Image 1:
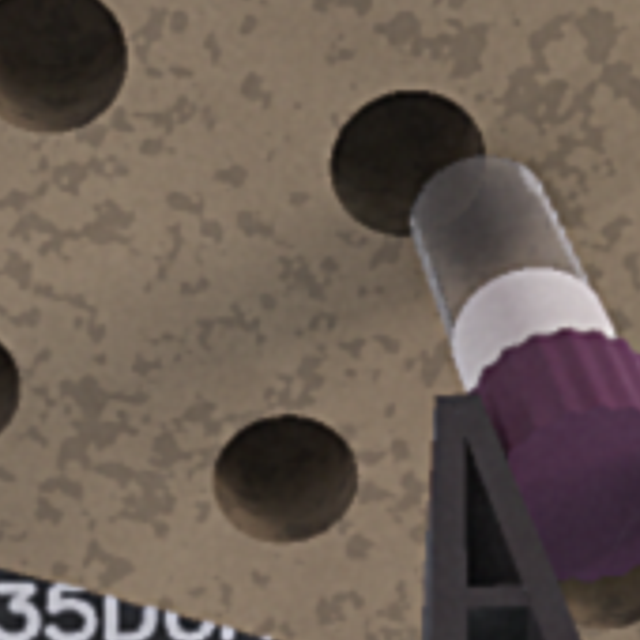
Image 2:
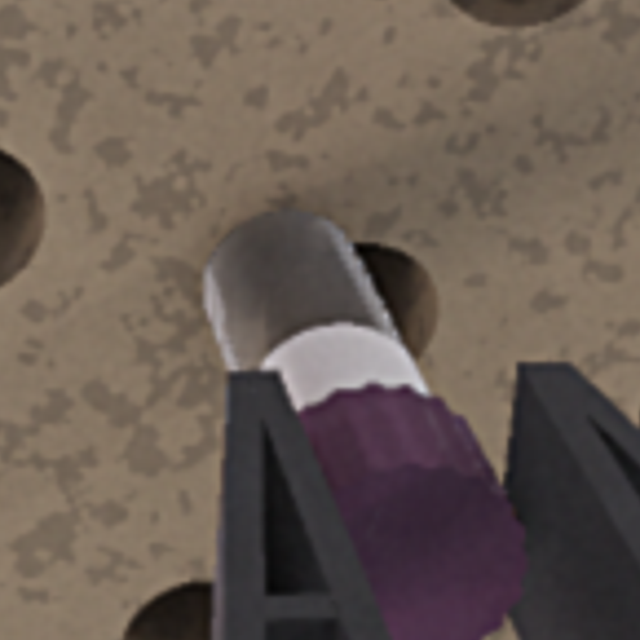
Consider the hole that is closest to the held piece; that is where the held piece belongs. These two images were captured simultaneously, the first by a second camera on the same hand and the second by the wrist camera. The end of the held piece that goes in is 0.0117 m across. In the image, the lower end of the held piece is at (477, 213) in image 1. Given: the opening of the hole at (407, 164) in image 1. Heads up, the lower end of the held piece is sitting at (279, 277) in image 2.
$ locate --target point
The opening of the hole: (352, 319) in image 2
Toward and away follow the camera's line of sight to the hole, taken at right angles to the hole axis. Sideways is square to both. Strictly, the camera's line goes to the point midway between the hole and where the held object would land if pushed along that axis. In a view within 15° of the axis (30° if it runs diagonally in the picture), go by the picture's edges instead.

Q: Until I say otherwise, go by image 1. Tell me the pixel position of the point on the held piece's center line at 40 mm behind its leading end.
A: (586, 473)
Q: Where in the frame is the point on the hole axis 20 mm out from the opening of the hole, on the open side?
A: (441, 255)
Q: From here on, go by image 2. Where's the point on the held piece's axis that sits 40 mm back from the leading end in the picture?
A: (396, 547)
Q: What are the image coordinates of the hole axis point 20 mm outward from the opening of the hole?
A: (420, 465)
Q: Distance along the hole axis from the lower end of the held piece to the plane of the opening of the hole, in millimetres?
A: 0.6 mm
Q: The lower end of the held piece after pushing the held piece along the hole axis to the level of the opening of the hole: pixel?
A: (277, 273)
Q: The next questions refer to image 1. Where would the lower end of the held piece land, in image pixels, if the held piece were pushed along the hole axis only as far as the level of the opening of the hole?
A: (476, 210)
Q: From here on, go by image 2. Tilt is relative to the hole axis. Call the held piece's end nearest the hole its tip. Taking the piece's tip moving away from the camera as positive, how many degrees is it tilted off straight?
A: 5.8°
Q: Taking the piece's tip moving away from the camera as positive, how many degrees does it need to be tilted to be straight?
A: -5.8°
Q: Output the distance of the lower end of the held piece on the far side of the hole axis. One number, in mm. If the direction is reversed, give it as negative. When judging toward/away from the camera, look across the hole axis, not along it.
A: -6.5
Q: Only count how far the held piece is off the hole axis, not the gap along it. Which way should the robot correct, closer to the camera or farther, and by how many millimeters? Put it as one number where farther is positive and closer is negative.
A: +6.5 mm
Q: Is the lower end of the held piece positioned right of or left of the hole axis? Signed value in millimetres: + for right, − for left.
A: -3.7
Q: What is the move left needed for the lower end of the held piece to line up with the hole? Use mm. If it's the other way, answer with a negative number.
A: -3.7
